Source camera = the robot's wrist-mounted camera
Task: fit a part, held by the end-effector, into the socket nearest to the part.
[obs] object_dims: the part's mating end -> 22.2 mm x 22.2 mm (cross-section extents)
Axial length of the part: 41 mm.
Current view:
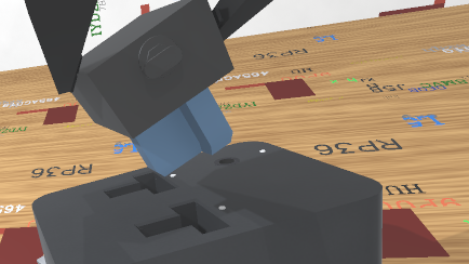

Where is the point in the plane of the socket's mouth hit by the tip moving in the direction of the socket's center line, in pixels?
(195, 220)

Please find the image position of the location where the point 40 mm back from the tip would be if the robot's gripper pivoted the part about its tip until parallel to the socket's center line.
(169, 20)

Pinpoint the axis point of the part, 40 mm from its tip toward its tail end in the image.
(119, 42)

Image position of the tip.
(187, 156)

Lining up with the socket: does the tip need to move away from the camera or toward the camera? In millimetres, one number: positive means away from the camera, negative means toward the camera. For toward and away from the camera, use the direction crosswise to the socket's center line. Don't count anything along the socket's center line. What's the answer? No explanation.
2

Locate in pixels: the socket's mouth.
(177, 220)

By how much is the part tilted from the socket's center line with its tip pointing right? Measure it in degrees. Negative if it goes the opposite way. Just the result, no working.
21

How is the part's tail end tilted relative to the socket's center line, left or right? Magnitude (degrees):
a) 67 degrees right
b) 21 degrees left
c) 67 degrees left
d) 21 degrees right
b
